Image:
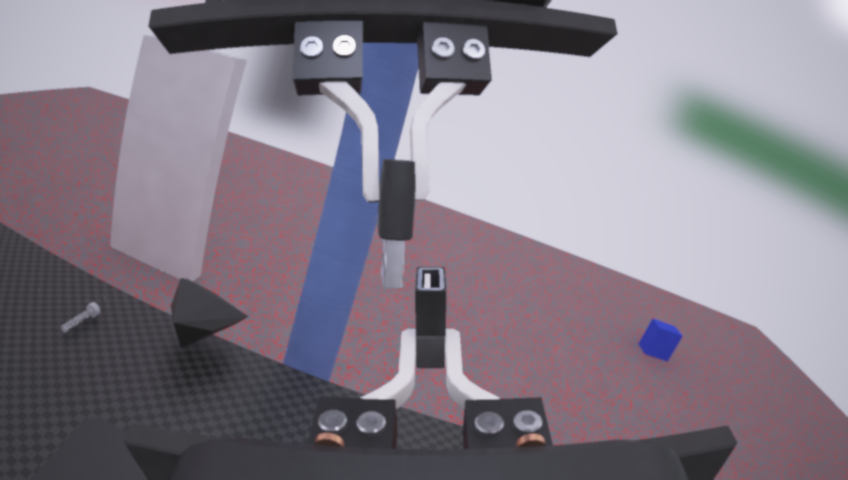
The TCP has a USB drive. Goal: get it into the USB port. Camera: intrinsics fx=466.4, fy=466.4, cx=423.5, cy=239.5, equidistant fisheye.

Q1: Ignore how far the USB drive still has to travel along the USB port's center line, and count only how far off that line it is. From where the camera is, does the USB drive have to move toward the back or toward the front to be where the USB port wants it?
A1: back
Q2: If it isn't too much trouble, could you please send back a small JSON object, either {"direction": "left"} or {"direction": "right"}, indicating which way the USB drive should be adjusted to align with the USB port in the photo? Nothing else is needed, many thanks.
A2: {"direction": "right"}
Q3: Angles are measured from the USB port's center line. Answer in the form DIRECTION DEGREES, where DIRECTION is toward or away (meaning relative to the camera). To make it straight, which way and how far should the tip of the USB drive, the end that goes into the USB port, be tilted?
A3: away 8
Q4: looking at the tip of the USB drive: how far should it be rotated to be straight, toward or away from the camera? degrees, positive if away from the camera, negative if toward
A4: +8°
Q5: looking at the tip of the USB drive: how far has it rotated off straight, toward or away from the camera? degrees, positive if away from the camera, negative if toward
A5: -8°
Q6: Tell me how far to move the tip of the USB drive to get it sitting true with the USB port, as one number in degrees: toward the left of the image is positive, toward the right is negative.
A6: -4°
